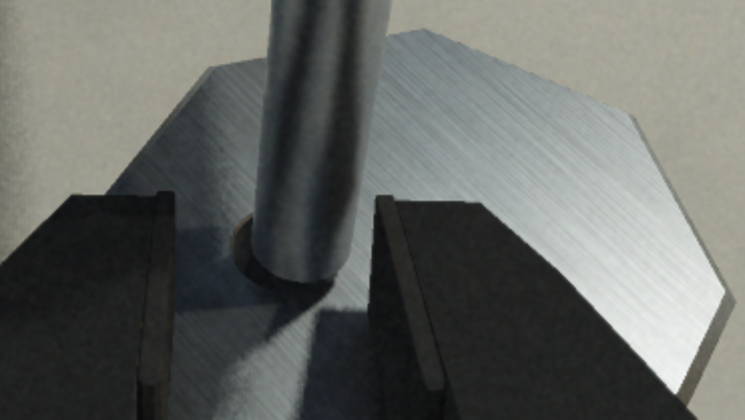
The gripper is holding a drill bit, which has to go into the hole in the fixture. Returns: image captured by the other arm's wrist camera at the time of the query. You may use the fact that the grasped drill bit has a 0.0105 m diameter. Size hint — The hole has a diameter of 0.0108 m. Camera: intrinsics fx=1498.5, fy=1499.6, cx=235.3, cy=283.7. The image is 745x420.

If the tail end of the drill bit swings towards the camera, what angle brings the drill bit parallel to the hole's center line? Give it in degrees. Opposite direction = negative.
3.3
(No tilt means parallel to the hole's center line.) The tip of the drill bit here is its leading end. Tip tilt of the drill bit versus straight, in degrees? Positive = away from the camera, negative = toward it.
-3.3°
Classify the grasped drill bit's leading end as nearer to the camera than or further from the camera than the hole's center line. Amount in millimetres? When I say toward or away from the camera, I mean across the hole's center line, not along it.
2 mm nearer
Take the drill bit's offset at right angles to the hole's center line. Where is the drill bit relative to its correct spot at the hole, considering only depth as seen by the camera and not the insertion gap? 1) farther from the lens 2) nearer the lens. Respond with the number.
2
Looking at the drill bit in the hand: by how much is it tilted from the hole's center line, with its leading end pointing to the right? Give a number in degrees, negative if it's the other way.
-1.1
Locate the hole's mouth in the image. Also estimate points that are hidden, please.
(283, 247)
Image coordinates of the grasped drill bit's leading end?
(300, 249)
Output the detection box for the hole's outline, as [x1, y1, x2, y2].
[233, 207, 333, 288]
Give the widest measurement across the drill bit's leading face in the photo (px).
79
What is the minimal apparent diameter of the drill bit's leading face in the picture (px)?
61
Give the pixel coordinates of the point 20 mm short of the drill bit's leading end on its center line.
(317, 115)
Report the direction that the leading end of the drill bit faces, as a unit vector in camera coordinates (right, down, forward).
[-0.05, 0.62, 0.78]
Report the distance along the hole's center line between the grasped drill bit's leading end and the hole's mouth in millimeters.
2 mm
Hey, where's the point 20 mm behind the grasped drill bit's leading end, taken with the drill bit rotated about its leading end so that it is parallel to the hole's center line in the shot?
(312, 124)
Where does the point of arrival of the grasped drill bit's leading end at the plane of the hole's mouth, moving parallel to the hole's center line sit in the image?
(299, 260)
